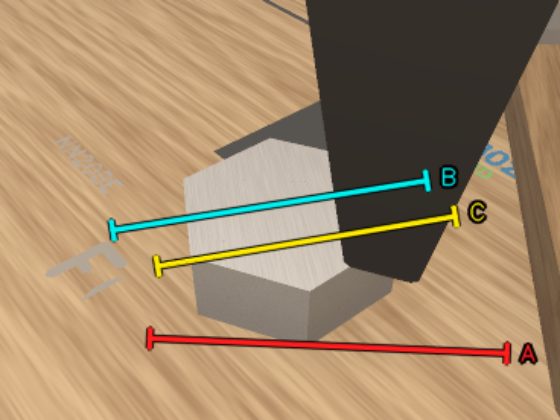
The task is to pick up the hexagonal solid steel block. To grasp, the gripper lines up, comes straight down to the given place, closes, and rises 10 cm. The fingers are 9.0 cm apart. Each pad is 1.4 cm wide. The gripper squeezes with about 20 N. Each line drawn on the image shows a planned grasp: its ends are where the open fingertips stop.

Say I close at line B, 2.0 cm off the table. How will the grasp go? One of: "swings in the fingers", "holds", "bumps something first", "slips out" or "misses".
holds
